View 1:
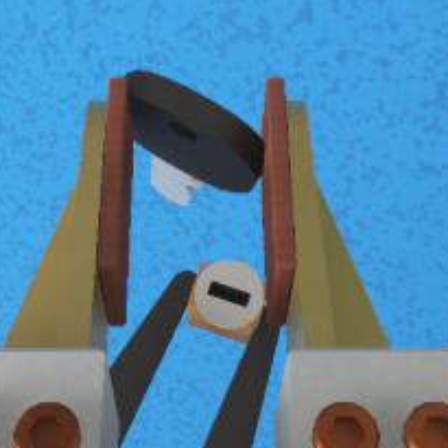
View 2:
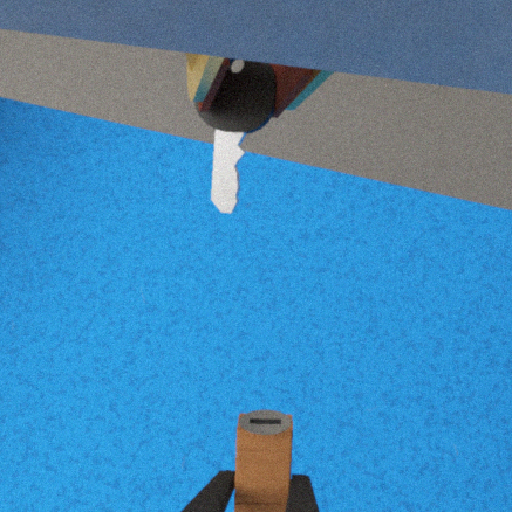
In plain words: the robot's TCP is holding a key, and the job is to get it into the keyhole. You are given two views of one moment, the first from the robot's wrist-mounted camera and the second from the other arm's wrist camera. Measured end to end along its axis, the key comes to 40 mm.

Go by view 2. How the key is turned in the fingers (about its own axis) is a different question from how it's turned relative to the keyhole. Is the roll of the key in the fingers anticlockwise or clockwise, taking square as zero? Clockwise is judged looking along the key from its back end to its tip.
clockwise

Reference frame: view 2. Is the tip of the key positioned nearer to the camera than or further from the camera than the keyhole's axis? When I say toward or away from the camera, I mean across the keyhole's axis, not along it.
further

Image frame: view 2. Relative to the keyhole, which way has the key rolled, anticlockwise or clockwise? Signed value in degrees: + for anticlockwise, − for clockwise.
-10

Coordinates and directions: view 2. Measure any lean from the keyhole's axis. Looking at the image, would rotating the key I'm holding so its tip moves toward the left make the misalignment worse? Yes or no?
Yes

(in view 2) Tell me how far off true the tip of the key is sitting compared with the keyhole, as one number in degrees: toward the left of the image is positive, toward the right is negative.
2°
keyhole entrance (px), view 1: (229, 294)
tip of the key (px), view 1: (178, 194)
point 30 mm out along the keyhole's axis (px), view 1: (238, 266)
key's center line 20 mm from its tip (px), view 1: (184, 157)
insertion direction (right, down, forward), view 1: [-0.02, 0.34, 0.94]
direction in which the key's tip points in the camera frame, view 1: [-0.06, 0.32, 0.94]
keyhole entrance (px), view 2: (265, 421)
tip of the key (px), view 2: (227, 212)
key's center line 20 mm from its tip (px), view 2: (232, 133)
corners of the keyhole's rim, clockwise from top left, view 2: (249, 418), (281, 419), (281, 424), (249, 424)
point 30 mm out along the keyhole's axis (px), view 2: (269, 315)
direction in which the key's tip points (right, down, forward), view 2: [-0.09, 0.98, 0.15]
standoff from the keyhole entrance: 56.3 mm
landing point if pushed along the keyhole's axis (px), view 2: (221, 416)
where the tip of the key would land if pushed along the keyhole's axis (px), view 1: (177, 264)
